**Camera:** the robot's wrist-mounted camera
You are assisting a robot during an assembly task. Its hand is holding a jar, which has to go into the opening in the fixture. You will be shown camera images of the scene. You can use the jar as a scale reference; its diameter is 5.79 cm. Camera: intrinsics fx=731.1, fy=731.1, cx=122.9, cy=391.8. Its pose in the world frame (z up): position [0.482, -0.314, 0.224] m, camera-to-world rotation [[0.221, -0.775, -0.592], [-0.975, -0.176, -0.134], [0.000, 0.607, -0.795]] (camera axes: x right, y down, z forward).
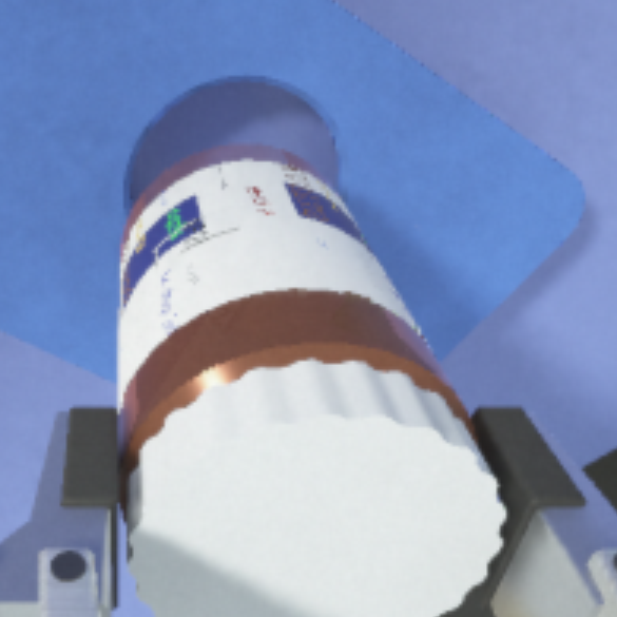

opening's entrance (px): (235, 194)
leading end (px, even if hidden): (232, 253)
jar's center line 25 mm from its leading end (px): (245, 303)
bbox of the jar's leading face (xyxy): [128, 149, 339, 341]
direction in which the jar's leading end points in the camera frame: [0.00, -0.61, 0.79]
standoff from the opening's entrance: 29.1 mm
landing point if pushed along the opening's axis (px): (220, 207)
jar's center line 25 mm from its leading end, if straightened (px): (245, 303)
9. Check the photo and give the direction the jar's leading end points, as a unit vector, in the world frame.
[0.00, 0.00, -1.00]
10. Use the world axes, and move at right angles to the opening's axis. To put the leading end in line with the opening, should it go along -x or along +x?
+x
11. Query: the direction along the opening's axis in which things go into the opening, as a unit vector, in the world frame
[0.00, 0.00, -1.00]
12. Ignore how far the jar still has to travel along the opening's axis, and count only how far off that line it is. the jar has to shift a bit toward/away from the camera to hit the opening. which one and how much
toward, 2.6 mm
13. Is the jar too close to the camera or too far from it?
Too far
